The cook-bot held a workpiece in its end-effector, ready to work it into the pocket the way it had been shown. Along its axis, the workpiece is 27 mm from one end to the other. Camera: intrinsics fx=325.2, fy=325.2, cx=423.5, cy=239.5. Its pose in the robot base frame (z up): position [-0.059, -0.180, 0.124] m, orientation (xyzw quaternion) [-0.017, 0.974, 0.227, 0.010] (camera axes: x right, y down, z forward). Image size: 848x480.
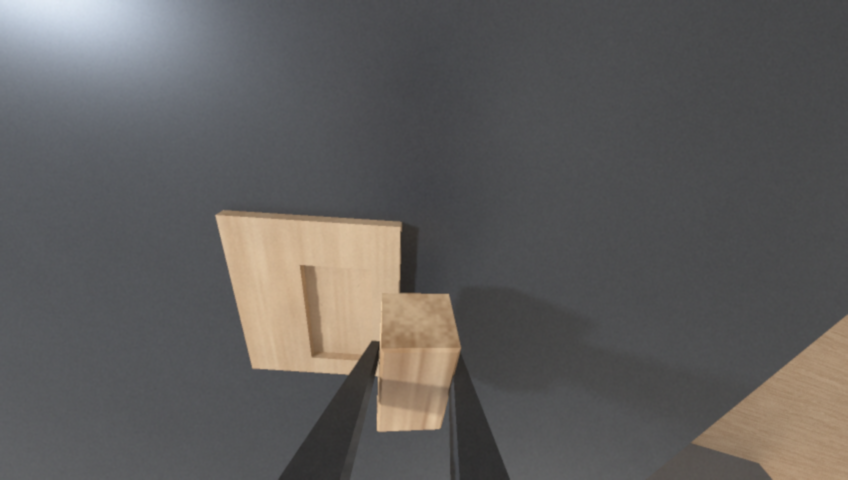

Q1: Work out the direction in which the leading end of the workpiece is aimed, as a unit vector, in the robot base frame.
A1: [0.12, -0.12, -0.99]
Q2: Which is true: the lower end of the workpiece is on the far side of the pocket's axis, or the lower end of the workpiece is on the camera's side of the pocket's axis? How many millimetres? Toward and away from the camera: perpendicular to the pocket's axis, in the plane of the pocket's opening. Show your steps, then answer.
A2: Leading end at (410, 335), pocket at (339, 317)
Gap along the axis ≈ 13.8 mm
Pushed straight in, it lands at (412, 313)
Its miss has a component of 19.0 px towards the camera
Scale that way ≈ 1.71 px/mm
Offset = 19.0 / 1.71 = 11.1 mm
Answer: camera's side, 11.1 mm
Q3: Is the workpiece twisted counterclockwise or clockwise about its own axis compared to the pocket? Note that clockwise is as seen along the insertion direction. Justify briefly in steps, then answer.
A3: Across its leading end, its midline runs from (382, 335) to (437, 335)
Matched to the pocket, that would run from (382, 336) to (437, 334)
So it's rolled about 2° clockwise
Answer: clockwise
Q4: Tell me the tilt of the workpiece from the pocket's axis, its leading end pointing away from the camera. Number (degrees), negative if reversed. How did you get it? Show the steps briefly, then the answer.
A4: Leading end at (410, 335)
20 mm back along its center line: (413, 378)
If it were straight, that would be at (406, 374)
The difference has a component of 3.5 px away from the camera
At about 1.98 px/mm, that's 3.5 / 1.98 = 1.8 mm
Its back end leans asin(1.8 / 20) = 5° that way, so its leading end points towards the camera
Answer: -5
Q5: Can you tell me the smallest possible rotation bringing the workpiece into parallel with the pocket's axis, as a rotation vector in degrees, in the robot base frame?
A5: [7, 7, 0]
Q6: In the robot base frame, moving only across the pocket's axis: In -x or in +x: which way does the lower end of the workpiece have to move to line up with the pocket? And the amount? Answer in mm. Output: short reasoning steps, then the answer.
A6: Move right ≈ -32.3 mm, along [-0.97, 0.23, 0.00]
Move away from the camera ≈ 11.1 mm, along [0.23, 0.97, 0.00]
x: -32.3 × -0.97 + 11.1 × 0.23 = 33.9 mm
Answer: +x, 33.9 mm
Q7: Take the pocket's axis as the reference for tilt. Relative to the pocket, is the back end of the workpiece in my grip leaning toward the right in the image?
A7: Yes
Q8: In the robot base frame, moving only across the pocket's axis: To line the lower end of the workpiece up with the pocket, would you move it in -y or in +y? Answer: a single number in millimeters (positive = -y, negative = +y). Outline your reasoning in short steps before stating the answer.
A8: Move right ≈ -32.3 mm, along [-0.97, 0.23, 0.00]
Move away from the camera ≈ 11.1 mm, along [0.23, 0.97, 0.00]
y: -32.3 × 0.23 + 11.1 × 0.97 = 3.3 mm
Answer: -3.3
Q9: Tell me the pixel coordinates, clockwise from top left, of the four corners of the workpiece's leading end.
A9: (384, 293), (445, 294), (431, 369), (380, 370)
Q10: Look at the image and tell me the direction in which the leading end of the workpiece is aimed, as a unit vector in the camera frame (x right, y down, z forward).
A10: [-0.09, -0.55, 0.83]
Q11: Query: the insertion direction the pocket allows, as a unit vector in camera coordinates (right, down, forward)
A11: [0.03, -0.44, 0.90]
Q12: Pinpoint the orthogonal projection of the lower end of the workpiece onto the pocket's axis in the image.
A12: (330, 338)
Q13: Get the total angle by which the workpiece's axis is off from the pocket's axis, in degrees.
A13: 10°
